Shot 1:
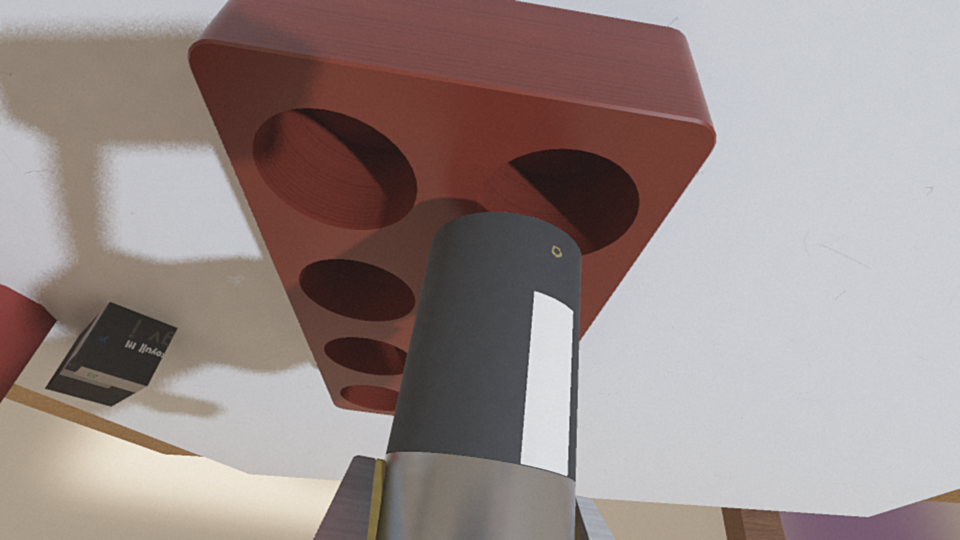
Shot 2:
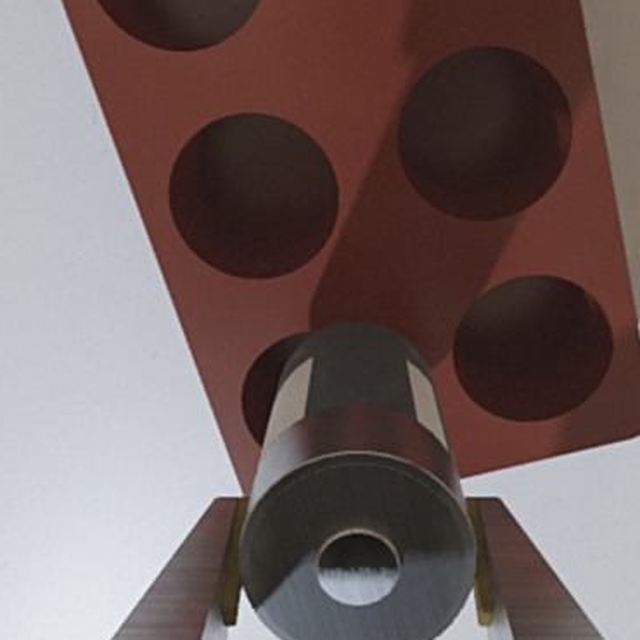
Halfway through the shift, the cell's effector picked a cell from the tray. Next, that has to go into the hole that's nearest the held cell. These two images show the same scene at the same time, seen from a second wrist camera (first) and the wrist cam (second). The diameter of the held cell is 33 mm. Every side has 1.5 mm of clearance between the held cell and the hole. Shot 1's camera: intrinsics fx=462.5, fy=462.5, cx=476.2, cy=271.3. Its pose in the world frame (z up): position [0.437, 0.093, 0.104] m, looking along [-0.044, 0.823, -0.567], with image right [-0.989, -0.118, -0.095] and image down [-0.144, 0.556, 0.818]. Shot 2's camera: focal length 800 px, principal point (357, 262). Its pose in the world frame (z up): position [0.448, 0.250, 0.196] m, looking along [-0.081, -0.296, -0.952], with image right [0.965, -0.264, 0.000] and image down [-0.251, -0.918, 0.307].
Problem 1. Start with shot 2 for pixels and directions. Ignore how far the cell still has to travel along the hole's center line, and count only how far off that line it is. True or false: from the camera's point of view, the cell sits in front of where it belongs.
True

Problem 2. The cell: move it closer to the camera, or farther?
Farther

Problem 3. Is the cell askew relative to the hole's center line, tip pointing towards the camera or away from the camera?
Away

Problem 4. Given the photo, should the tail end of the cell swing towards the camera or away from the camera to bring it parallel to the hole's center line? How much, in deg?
Away, 6 degrees
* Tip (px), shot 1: (505, 256)
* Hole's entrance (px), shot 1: (556, 211)
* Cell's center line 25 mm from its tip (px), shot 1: (491, 365)
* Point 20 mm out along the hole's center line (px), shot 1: (556, 285)
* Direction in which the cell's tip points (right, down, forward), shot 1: [0.13, -0.86, 0.49]
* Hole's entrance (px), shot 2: (319, 403)
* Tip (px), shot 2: (356, 396)
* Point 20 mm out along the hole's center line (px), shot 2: (315, 449)
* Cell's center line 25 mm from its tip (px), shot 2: (357, 448)
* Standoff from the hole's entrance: 11 mm
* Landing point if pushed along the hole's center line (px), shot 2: (356, 373)
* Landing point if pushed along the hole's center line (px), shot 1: (507, 218)
